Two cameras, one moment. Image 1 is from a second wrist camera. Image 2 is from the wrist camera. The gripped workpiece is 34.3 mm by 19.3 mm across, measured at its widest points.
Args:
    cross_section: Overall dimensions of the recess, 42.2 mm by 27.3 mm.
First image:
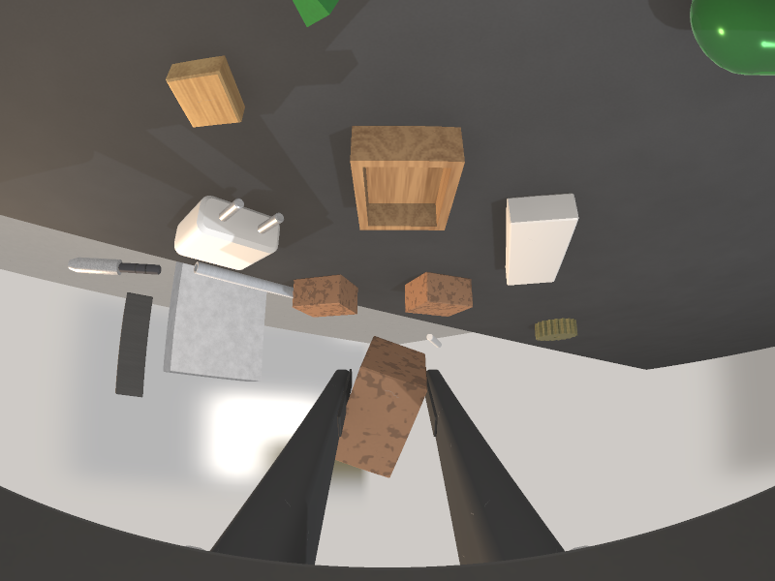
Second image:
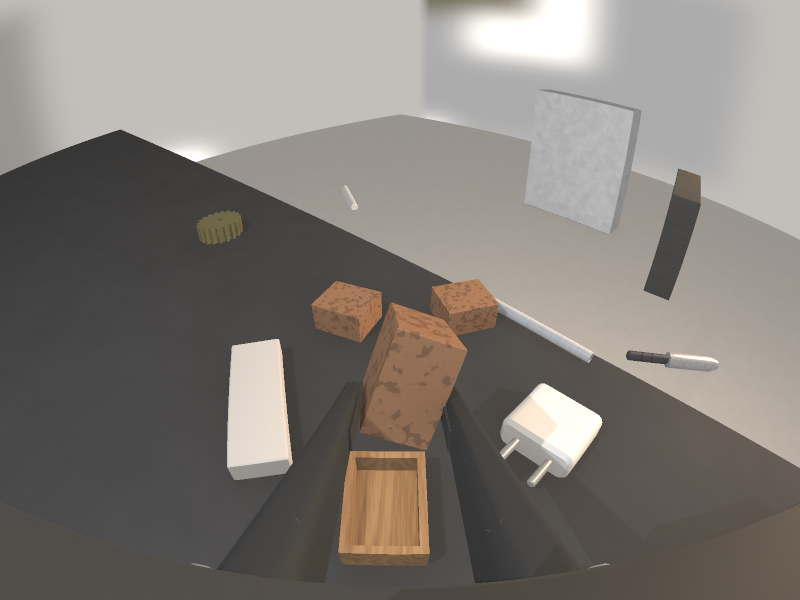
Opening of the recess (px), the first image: (404, 200)
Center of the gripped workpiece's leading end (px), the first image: (397, 359)
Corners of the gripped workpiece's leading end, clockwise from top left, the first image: (375, 335), (424, 353), (426, 388), (362, 366)
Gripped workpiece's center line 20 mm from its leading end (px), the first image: (376, 413)
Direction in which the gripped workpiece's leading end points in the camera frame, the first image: [0.33, -0.93, -0.16]
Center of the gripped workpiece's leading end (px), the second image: (389, 416)
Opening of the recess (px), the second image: (385, 499)
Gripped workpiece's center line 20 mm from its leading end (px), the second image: (411, 358)
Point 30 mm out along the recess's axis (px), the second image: (382, 460)
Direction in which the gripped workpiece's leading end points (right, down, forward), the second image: [-0.33, 0.93, 0.14]
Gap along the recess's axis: 55.0 mm
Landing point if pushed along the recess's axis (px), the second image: (392, 499)
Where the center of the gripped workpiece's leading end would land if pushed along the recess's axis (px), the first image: (396, 200)
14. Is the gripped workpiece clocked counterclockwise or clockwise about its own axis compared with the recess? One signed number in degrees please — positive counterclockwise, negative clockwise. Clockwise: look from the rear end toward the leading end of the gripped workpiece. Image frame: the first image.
0
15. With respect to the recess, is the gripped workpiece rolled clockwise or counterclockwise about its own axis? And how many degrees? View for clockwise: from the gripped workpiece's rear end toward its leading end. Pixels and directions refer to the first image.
0°
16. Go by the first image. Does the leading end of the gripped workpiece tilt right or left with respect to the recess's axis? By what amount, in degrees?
20° right
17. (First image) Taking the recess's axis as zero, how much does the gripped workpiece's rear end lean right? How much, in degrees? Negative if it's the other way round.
-20
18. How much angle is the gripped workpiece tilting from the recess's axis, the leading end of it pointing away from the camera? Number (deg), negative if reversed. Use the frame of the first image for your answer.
-25
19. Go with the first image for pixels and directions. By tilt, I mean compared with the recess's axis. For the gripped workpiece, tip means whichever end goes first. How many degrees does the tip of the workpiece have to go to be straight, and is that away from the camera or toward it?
25°, away from the camera
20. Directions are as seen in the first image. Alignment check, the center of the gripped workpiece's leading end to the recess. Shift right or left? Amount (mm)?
3.0 mm right
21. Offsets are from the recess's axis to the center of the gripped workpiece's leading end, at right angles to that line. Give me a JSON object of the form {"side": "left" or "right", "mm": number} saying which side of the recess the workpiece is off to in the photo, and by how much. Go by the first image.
{"side": "left", "mm": 3.0}
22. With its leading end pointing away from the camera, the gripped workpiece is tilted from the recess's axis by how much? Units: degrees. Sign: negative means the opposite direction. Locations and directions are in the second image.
-25
